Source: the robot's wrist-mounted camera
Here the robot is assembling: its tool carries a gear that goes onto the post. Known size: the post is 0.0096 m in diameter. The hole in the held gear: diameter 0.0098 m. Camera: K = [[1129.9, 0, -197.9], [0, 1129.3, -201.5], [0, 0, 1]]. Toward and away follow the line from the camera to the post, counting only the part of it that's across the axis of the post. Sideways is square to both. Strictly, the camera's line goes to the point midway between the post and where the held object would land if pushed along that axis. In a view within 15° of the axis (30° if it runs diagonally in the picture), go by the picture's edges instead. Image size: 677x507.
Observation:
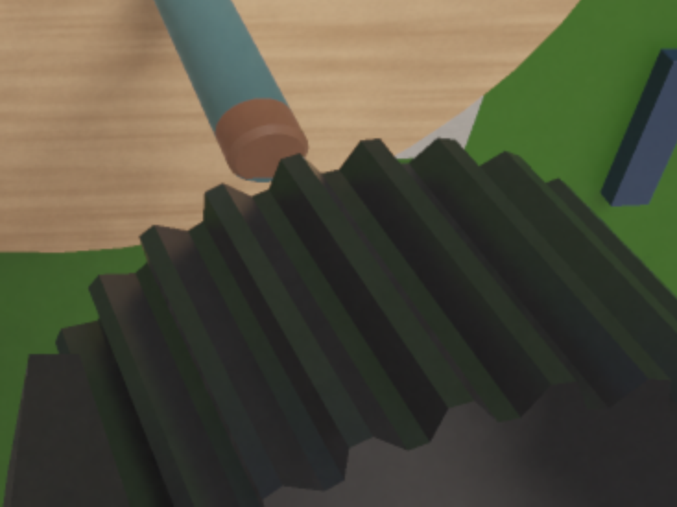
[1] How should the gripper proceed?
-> Tilt the gear's rear end 6° left and 2° away from the camera, pivoting on its leading end. Move the gear 4 mm right and 11 mm away from the camera. Then push it straight on.
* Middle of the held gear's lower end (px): [326, 366]
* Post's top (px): [270, 158]
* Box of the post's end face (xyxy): [235, 133, 304, 182]
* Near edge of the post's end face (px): [260, 137]
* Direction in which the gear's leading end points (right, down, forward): [-0.09, -0.41, 0.91]
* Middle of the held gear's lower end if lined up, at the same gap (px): [399, 418]
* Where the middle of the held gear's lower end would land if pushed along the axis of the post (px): [209, 109]
